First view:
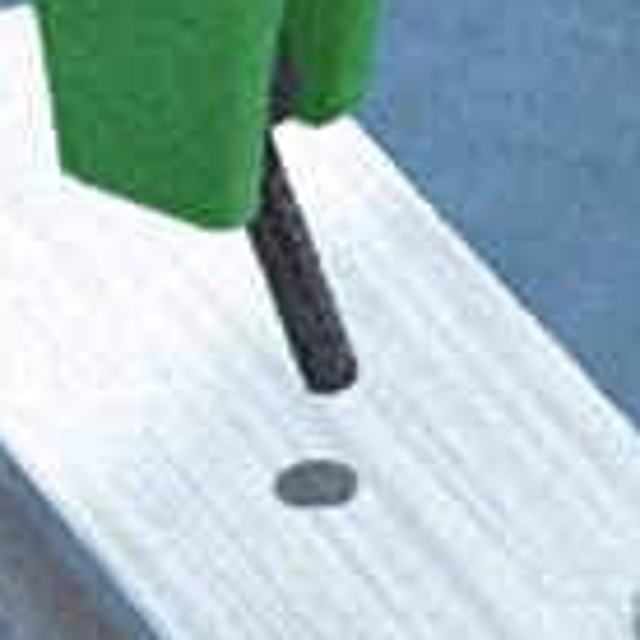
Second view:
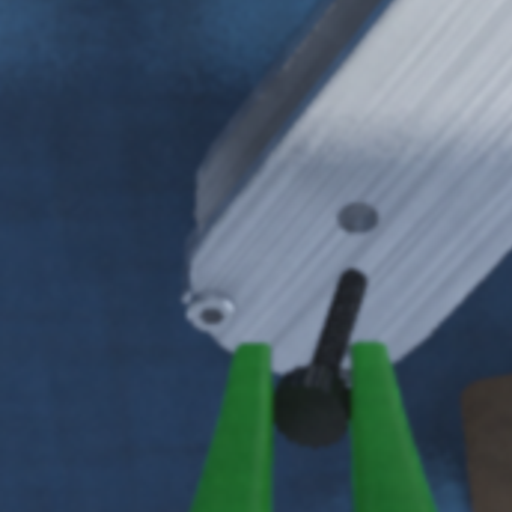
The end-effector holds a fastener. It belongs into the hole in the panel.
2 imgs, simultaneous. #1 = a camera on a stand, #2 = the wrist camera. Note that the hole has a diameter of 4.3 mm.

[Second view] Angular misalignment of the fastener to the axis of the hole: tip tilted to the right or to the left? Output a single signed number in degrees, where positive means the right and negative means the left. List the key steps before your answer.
Tip at (354, 279)
20 mm back along its center line: (311, 407)
If it were straight, that would be at (360, 431)
The difference has a component of 47.4 px to the left
At about 11.23 px/mm, that's 47.4 / 11.23 = 4.2 mm
Its tail end leans asin(4.2 / 20) = 12° that way, so its tip points to the right
Answer: 12
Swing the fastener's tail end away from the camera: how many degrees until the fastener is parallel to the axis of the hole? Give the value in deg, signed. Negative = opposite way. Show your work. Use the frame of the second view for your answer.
If it were straight, the fastener would be seen about 43° from end-on
It's seen about 36° from end-on
Its tail end leans 43 - 36 = 7° nearer to the camera, so its tip points further from the camera
Answer: 7
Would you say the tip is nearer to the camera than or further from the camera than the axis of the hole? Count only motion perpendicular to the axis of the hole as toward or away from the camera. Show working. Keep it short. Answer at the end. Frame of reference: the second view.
The second view: tip at (354, 279), hole at (357, 218)
The first view: tip at (331, 377), hole at (315, 485)
Let g be the gap along the axis, d the offset away from the second view's camera, and s the offset to the right in the second view
s ≈ -0.7 mm
In the second view it looks 6.1 mm out along the axis: 0.65 g + 0.76 d = 6.1
In the first view it looks 5.2 mm out along the axis: 0.8 g - 0.3 d + 0.52 s = 5.2
Solving: g = 7.5 mm, d = 1.6 mm
Answer: Further
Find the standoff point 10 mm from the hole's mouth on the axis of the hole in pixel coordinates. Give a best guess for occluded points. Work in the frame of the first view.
(306, 320)
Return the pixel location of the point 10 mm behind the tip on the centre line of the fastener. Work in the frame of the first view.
(277, 230)
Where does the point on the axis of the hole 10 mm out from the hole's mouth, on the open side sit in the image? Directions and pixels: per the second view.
(361, 284)
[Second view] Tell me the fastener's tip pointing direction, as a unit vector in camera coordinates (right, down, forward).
[0.23, -0.49, 0.84]
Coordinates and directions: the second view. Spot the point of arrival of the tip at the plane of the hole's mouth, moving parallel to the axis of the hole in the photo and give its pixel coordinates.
(351, 230)
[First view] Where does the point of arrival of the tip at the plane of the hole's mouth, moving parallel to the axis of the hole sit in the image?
(338, 500)
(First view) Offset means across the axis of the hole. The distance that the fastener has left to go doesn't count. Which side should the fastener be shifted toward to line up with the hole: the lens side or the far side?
the far side
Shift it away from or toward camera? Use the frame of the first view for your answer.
Away
